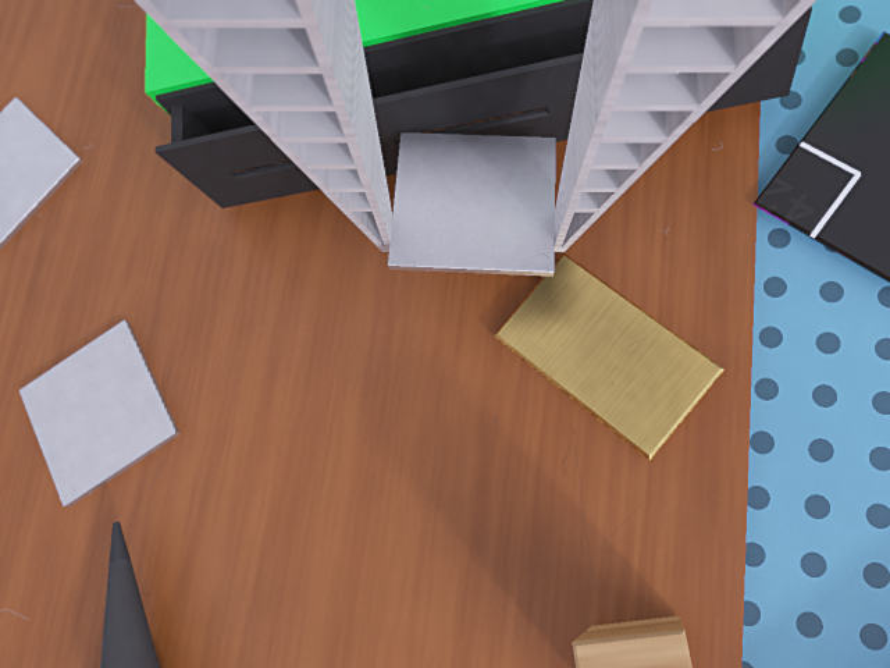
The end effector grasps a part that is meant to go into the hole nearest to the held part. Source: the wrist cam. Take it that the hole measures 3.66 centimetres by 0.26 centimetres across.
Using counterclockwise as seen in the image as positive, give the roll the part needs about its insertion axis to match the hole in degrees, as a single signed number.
12.1

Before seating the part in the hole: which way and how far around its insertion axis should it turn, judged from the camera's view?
counterclockwise 12.1°

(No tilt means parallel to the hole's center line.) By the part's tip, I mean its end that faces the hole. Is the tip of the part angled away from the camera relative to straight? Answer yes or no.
yes

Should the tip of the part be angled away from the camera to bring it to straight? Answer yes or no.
no

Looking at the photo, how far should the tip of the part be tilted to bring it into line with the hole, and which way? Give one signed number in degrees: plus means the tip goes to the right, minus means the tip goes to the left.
-8.1°

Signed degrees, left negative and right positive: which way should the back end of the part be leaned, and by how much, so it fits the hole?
+8.1°

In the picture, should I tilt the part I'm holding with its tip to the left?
Yes

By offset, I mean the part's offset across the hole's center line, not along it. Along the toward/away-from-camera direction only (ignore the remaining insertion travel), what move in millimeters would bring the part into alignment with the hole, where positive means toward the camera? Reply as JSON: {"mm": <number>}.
{"mm": -1}

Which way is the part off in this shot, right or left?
It's off to the right.

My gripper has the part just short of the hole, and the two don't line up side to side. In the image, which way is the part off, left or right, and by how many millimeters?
Right, 2 mm
